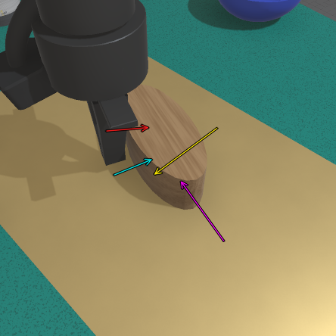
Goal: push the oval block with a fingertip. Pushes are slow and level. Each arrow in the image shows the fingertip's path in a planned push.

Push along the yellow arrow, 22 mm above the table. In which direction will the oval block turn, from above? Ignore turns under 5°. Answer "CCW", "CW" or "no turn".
CW
